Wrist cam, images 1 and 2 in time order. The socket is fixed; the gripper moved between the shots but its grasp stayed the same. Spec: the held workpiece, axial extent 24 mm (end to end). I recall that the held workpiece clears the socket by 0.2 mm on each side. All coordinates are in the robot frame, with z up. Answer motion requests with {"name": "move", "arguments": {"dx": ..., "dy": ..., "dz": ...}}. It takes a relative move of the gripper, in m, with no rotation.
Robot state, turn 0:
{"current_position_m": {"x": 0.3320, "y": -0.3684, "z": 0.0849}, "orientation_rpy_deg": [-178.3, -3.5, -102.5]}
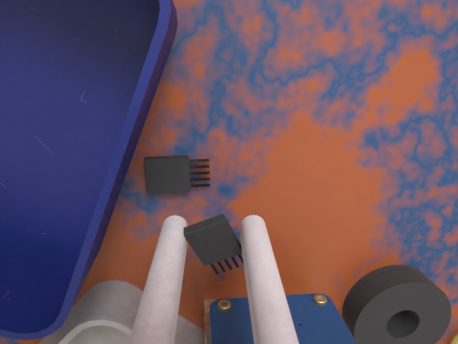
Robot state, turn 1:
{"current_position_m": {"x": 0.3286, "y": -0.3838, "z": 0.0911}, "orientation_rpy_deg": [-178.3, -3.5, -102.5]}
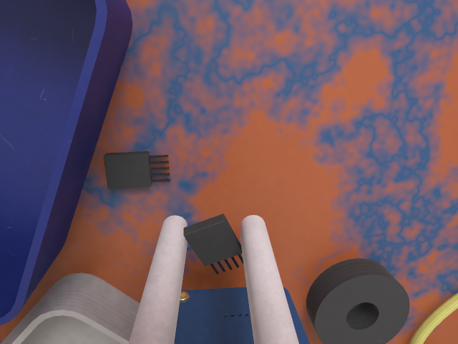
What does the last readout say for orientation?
[-178.3, -3.5, -102.5]
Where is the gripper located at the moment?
{"x": 0.3286, "y": -0.3838, "z": 0.0911}
